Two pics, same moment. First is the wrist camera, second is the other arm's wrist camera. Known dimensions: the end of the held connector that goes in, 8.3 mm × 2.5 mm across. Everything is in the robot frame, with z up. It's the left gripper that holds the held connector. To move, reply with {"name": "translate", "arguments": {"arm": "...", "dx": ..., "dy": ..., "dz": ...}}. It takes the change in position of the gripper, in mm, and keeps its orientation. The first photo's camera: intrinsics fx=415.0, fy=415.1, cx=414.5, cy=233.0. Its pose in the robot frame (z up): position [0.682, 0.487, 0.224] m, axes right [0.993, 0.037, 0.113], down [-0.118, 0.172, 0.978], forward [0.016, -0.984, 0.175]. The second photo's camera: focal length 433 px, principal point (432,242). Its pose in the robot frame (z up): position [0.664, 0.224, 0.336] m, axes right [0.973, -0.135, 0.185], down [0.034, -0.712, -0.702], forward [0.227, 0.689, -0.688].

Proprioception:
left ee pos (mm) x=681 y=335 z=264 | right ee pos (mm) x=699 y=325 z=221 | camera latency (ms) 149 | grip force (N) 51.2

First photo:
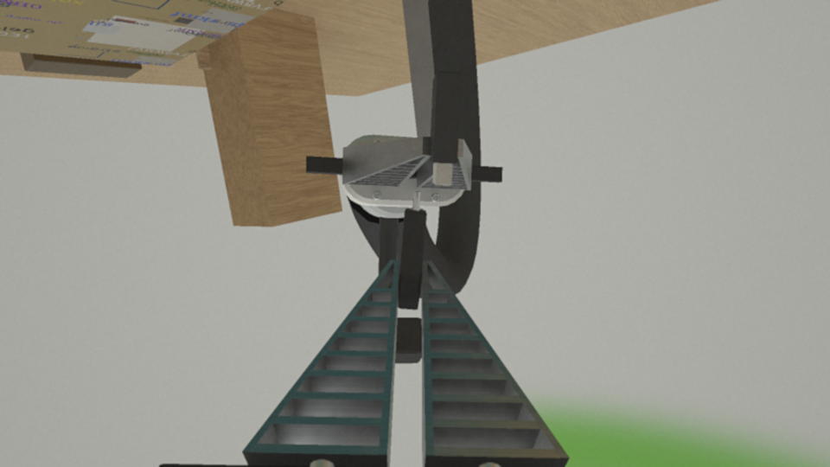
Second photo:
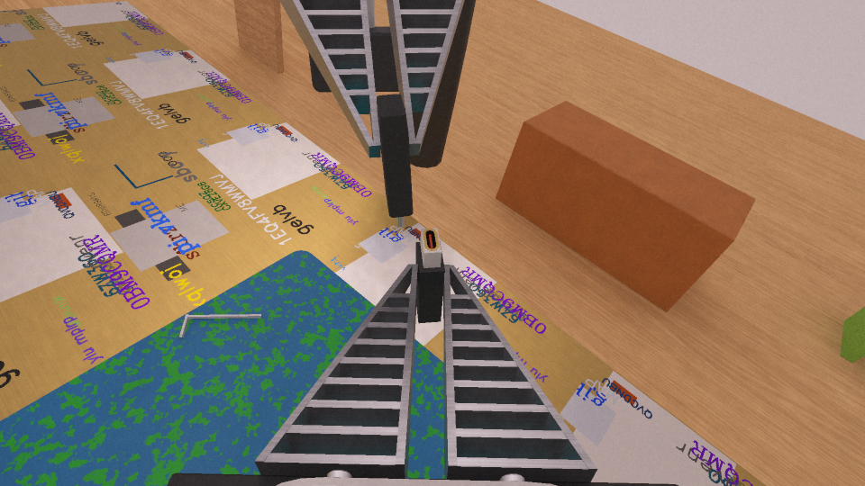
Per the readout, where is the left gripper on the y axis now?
335

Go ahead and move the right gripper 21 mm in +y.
{"name": "translate", "arguments": {"arm": "right", "dx": 0, "dy": 21, "dz": 0}}
